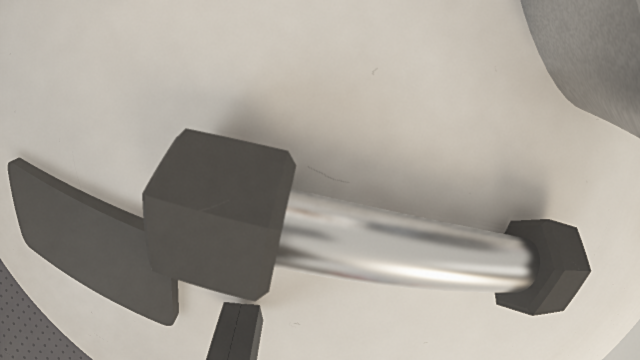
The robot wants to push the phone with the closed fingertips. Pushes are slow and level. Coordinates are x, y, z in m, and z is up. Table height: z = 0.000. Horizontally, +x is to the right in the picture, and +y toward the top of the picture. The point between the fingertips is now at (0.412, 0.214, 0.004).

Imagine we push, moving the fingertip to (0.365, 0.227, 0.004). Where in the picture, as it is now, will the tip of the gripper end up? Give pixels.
(153, 279)

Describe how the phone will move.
It slides along with almost no turn.

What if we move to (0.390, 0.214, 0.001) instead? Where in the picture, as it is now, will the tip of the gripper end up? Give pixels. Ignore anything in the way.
(204, 300)

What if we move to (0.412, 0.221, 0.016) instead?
(236, 317)

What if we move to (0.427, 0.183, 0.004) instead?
(281, 346)
